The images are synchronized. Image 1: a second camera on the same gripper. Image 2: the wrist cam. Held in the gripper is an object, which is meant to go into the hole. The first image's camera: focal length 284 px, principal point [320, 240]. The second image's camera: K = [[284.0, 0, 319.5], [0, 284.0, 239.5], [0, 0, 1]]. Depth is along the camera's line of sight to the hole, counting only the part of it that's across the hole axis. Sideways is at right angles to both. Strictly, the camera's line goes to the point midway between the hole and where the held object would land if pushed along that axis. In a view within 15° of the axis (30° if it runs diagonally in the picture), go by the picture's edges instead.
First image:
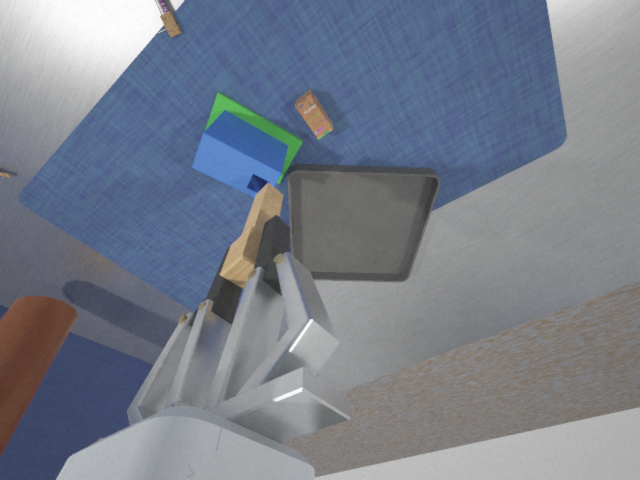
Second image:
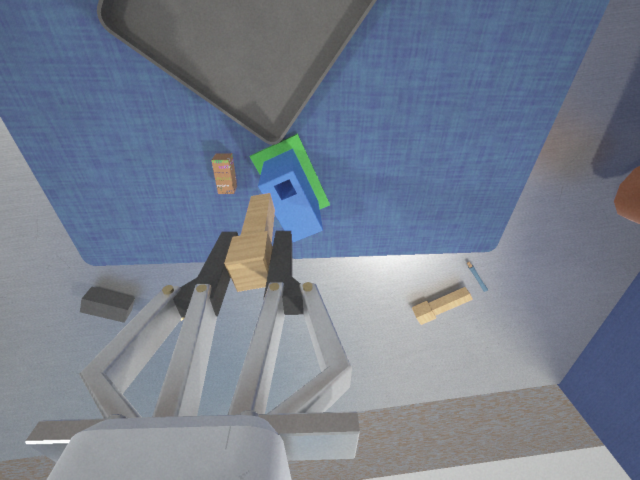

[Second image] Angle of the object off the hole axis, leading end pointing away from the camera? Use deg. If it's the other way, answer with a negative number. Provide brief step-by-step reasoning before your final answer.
Leading end at [263, 202]
50 mm back along its center line: [256, 239]
If it were straight, that would be at [256, 239]
The difference has a component of 0.0 px further from the camera
At about 1.33 px/mm, that's 0.0 / 1.33 = 0.0 mm
Its back end leans asin(0.0 / 50) = 0° that way
Answer: 0
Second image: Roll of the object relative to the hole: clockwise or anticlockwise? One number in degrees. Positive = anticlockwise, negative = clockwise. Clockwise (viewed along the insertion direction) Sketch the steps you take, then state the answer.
Across its leading end, its midline runs from [255, 203] to [271, 201]
Matched to the hole, that would run from [256, 205] to [270, 199]
So it's rolled about 14° clockwise
Answer: -14
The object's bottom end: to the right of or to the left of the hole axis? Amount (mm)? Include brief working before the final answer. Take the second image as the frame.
Leading end at [263, 202], hole at [285, 190]
Gap along the axis ≈ 27.4 mm
Pushed straight in, it lands at [266, 187]
Its miss has a component of 19.6 px to the left
Scale that way ≈ 1.2 px/mm
Offset = 19.6 / 1.2 = 16.3 mm
Answer: left, 16.3 mm
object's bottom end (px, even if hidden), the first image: [269, 194]
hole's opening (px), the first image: [258, 185]
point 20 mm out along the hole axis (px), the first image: [253, 197]
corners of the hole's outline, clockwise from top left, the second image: [273, 186], [289, 179], [297, 193], [281, 200]
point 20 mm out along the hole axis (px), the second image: [284, 200]
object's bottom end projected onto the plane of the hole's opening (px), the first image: [274, 177]
